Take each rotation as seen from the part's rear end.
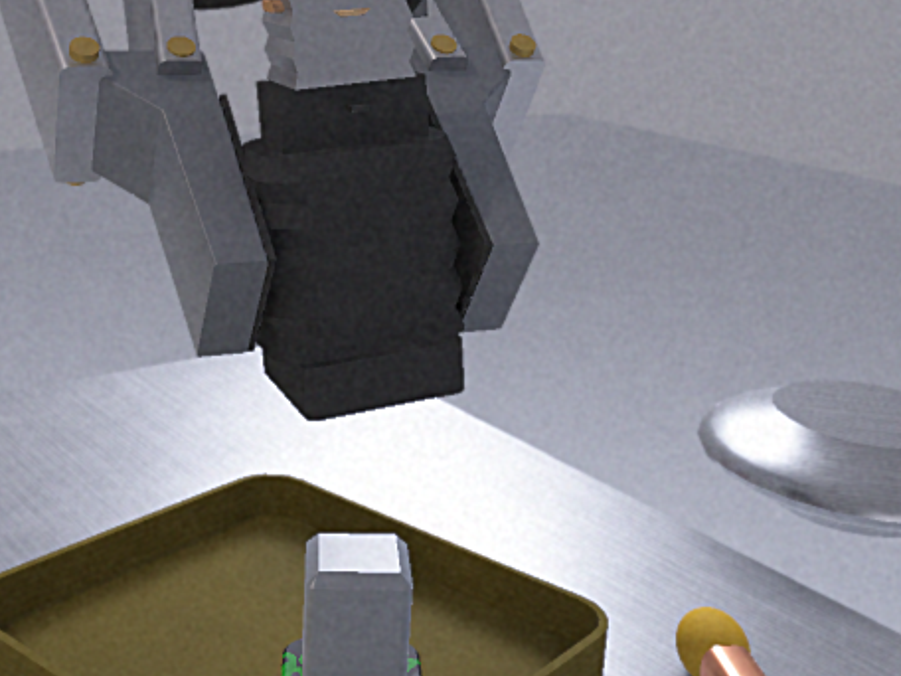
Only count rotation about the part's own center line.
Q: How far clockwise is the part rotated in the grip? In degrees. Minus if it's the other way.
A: 0
